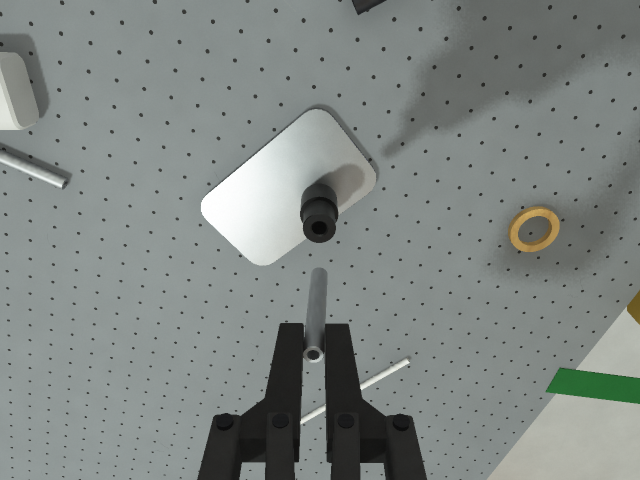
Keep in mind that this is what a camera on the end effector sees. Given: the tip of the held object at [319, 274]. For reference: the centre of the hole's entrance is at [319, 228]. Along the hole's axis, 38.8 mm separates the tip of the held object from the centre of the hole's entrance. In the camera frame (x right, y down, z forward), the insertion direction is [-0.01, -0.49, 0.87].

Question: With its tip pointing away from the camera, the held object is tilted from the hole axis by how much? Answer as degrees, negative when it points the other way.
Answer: 0

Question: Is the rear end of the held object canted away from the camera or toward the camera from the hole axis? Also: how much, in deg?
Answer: 0°

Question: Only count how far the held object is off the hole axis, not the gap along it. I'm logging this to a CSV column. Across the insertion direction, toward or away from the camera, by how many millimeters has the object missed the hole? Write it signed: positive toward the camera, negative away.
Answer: -3.0

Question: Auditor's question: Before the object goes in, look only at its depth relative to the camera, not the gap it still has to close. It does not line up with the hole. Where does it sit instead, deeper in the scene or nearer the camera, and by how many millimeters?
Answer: Deeper in the scene, 3.0 mm
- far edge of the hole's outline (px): [319, 235]
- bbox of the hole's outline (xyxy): [311, 222, 326, 235]
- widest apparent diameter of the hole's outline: 15 px
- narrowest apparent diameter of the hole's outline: 13 px
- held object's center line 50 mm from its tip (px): [313, 353]
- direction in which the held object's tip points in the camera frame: [0.03, -0.49, 0.87]
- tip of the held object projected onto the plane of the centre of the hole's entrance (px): [319, 233]
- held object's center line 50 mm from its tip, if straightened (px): [319, 353]
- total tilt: 3°
